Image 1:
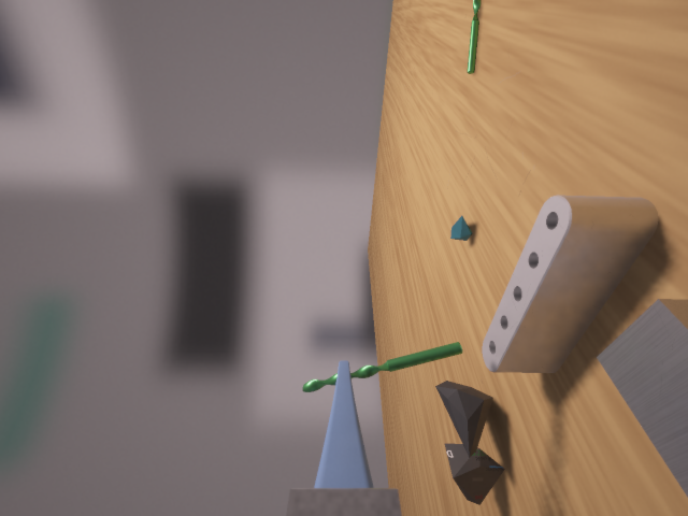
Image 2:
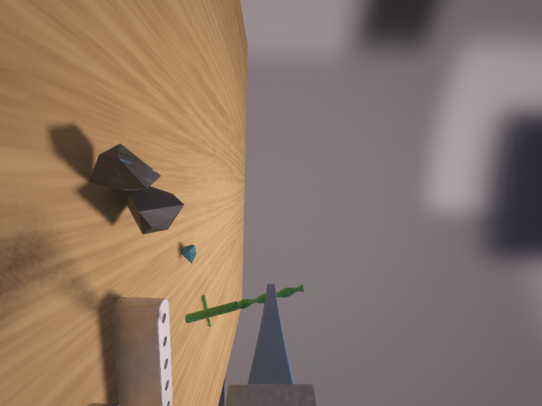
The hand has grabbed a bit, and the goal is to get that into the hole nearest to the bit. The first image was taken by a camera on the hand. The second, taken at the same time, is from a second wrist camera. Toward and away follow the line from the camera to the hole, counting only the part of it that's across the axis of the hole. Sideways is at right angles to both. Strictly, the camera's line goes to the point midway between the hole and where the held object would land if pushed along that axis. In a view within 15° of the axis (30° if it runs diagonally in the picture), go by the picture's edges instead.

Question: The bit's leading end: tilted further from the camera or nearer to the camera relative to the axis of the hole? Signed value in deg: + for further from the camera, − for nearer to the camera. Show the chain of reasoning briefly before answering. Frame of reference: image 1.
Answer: If it were straight, the bit would be seen about 69° from end-on
It's seen about 83° from end-on
Its back end leans 83 - 69 = 14° further from the camera, so its leading end points nearer to the camera
Final answer: -14
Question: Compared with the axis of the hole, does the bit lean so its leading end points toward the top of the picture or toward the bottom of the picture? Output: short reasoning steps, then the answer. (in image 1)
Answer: Leading end at (461, 347)
50 mm back along its center line: (357, 374)
If it were straight, that would be at (352, 345)
The difference has a component of 29.6 px toward the bottom of the picture
At about 2.24 px/mm, that's 29.6 / 2.24 = 13.2 mm
Its back end leans asin(13.2 / 50) = 15° that way, so its leading end points toward the top of the picture
Final answer: up
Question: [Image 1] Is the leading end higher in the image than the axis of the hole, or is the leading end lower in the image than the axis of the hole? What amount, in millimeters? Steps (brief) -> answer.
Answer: Leading end at (461, 347), hole at (492, 347)
Gap along the axis ≈ 14.6 mm
Pushed straight in, it lands at (492, 347)
Its miss has a component of 0.4 px toward the bottom of the picture
Scale that way ≈ 2.26 px/mm
Offset = 0.4 / 2.26 = 0.2 mm
Final answer: lower, 0.2 mm
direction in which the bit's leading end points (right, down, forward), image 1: [0.95, -0.29, -0.13]
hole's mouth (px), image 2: (164, 318)
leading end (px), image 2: (186, 318)
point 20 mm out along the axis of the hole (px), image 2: (195, 319)
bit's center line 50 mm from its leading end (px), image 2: (260, 299)
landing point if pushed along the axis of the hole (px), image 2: (163, 318)
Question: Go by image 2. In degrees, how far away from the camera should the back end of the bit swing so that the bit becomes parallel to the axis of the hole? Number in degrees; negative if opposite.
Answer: 15
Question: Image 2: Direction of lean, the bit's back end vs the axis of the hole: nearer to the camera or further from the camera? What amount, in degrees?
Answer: nearer, 15 degrees
